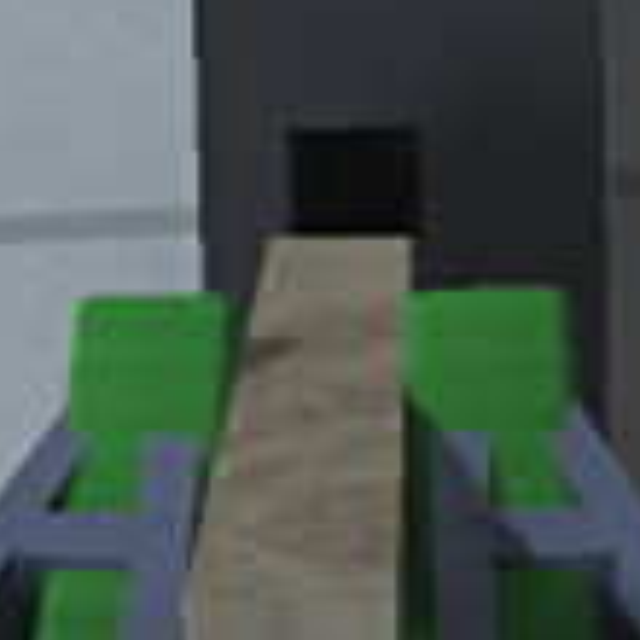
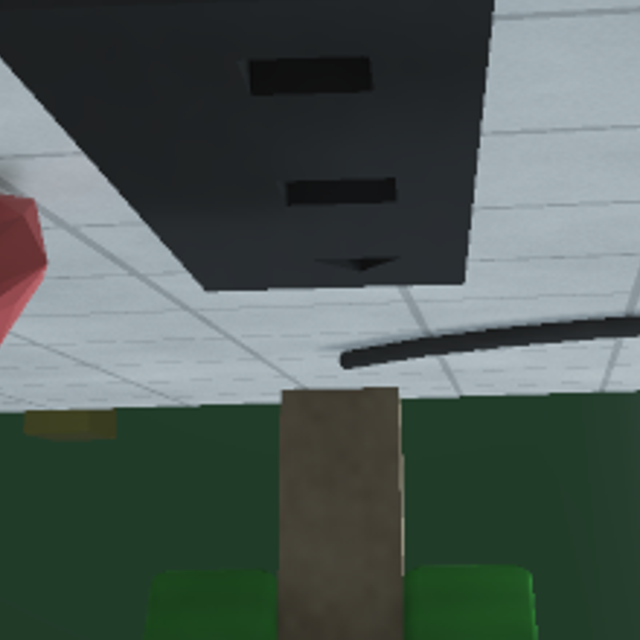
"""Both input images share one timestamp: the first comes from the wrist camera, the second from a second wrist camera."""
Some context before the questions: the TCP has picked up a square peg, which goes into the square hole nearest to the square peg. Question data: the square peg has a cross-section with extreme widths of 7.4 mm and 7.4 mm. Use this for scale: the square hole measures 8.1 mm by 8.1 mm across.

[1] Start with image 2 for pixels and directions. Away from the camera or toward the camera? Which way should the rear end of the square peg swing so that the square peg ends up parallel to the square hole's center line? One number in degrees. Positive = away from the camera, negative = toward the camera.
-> 4.9

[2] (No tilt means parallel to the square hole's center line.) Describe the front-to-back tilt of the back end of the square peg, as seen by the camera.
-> Leaning toward the camera

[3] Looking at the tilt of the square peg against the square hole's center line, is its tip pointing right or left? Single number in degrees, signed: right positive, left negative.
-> 0.6

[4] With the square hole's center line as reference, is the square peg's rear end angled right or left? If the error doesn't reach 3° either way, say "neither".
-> neither

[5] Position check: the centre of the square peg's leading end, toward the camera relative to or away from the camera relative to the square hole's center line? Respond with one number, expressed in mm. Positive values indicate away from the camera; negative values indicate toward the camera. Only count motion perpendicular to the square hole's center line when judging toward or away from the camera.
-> -4

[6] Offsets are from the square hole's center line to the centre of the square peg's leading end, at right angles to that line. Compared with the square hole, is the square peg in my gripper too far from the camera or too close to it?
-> It's too close to the camera.

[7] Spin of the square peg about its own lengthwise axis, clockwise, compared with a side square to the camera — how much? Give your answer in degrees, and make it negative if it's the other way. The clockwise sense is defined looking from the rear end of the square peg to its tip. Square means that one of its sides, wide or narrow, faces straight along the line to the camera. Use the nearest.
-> -3.1
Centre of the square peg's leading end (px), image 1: (341, 303)
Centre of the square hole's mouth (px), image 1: (354, 191)
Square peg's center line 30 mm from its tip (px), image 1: (312, 532)
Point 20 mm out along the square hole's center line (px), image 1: (338, 264)
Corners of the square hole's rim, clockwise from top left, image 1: (286, 127), (420, 124), (423, 254), (289, 256)
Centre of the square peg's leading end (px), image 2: (342, 398)
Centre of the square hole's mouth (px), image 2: (338, 192)
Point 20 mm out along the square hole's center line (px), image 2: (344, 494)
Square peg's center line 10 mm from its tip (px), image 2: (343, 563)
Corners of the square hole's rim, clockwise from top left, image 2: (275, 181), (395, 177), (397, 202), (286, 205)
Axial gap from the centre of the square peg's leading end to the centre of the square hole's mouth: 14 mm
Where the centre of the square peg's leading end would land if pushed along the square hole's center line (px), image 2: (338, 181)
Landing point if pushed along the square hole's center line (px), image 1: (353, 247)
